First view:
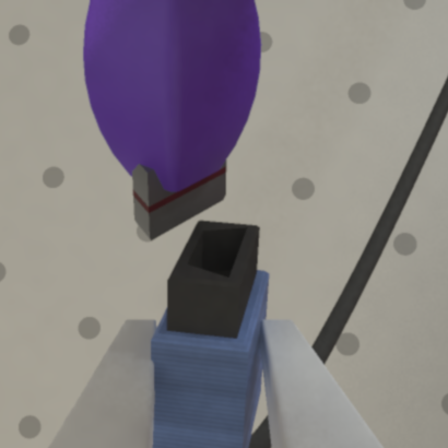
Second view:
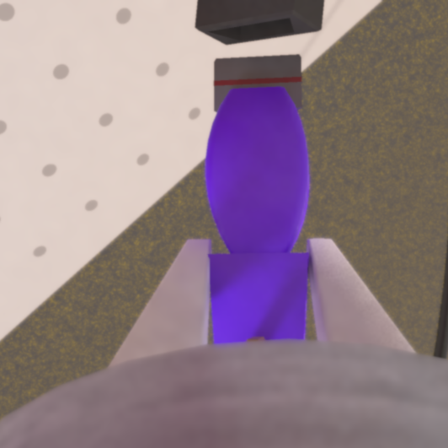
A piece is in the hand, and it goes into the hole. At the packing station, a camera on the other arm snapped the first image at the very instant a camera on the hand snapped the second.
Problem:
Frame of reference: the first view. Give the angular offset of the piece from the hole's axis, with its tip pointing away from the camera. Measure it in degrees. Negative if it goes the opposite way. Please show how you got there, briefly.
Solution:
If it were straight, the piece would be seen about 69° from end-on
It's seen about 62° from end-on
Its back end leans 69 - 62 = 7° towards the camera, so its tip points away from the camera
=> 7

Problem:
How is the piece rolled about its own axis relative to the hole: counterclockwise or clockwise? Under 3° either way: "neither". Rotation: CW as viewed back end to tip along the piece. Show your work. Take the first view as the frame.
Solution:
Across its tip, its midline runs from [162, 209] to [188, 219]
Matched to the hole, that would run from [158, 212] to [192, 215]
So it's rolled about 29° clockwise
=> Clockwise

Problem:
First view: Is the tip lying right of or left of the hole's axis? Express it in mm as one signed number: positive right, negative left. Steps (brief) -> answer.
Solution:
Tip at [175, 214], hole at [217, 248]
Gap along the axis ≈ 2.5 mm
Pushed straight in, it lands at [175, 234]
Its miss has a component of 42.1 px left
Scale that way ≈ 8.33 px/mm
Offset = 42.1 / 8.33 = 5.1 mm
=> -5.1

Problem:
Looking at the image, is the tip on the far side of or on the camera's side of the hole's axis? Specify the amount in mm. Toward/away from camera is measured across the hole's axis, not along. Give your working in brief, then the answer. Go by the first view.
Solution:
The first view: tip at [175, 214], hole at [217, 248]
The second view: tip at [258, 61], hole at [256, 31]
Let g be the gap along the axis, d the offset away from the first view's camera, and s the offset to the right in the first view
s ≈ -5.1 mm
In the first view it looks 4.0 mm out along the axis: 0.92 g + 0.39 d + 0.01 s = 4.0
In the second view it looks 0.8 mm across the axis (right is positive): -0.68 d - 0.73 s = 0.8
Solving: g = 2.6 mm, d = 4.3 mm
=> Far side, 4.3 mm
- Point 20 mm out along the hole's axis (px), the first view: [223, 76]
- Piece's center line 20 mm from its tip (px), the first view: [173, 48]
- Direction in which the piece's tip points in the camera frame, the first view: [0.01, 0.82, 0.57]
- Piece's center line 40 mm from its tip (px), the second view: [260, 309]
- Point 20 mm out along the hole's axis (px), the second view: [243, 161]
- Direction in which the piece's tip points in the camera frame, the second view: [0.00, -1.00, 0.10]
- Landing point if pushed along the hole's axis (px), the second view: [260, 45]
